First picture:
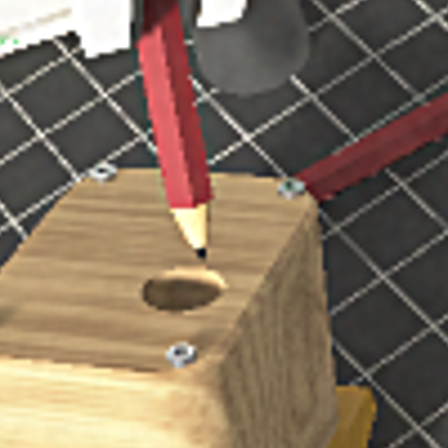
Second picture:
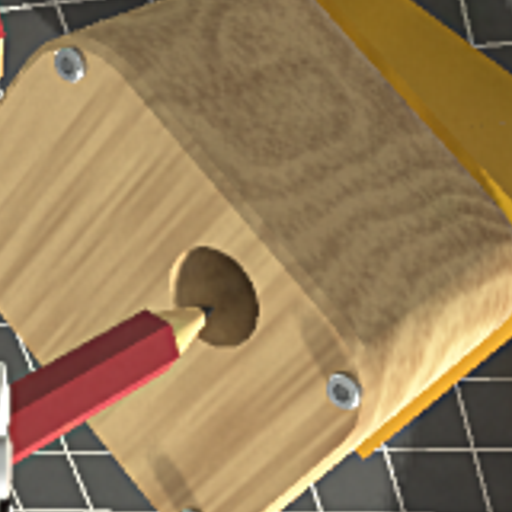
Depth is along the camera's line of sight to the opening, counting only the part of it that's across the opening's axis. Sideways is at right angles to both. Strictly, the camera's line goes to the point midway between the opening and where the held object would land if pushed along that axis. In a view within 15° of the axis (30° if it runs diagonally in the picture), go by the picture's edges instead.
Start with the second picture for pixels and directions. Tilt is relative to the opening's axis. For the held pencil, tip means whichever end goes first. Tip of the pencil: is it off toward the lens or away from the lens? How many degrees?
Toward the lens, 6°
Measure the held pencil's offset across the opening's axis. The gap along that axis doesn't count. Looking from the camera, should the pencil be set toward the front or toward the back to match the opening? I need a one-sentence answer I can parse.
It should be set toward the back.
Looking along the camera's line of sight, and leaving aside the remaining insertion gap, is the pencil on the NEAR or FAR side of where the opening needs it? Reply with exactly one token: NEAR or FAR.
NEAR
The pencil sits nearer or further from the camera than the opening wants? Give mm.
Nearer, 4.8 mm.
